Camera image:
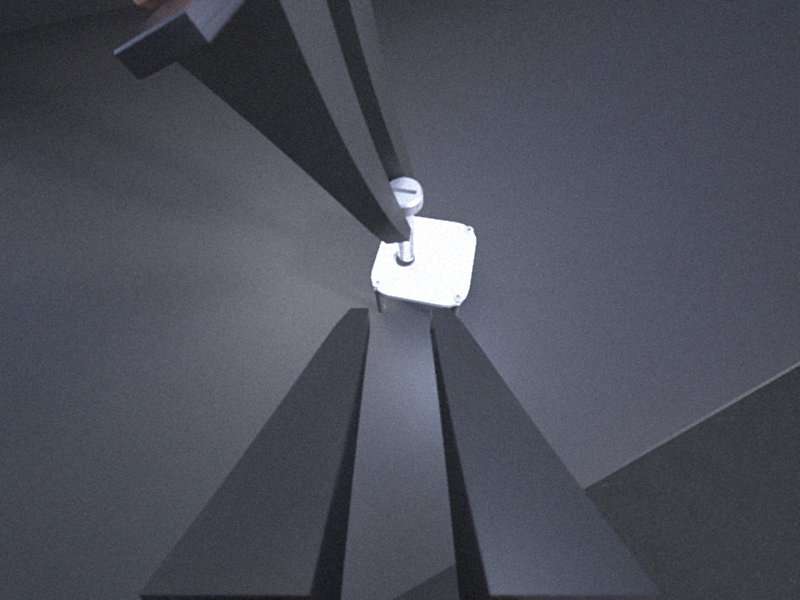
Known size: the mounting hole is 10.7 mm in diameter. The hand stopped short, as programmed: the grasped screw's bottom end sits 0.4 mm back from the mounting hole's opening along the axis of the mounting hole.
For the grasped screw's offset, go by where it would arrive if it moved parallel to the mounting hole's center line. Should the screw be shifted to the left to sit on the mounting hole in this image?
Yes
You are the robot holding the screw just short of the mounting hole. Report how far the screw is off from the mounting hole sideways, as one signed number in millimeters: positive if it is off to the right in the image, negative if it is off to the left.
+1.7 mm
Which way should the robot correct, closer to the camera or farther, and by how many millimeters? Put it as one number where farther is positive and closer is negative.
-1.6 mm
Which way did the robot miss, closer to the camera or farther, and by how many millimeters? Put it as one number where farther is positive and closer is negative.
+1.6 mm
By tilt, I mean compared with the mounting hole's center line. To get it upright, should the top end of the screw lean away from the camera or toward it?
away
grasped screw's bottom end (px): (406, 255)
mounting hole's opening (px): (403, 257)
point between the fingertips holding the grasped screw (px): (404, 219)
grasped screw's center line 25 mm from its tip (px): (405, 231)
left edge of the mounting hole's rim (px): (395, 258)
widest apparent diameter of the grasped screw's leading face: 15 px
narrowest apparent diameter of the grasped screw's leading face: 13 px
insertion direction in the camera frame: [0.03, 0.48, 0.88]
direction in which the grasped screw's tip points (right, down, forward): [0.04, 0.43, 0.90]
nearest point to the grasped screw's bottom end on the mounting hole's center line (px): (403, 257)
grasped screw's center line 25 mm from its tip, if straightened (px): (405, 228)
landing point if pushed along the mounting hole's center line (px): (406, 255)
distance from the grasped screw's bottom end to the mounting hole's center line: 2.3 mm
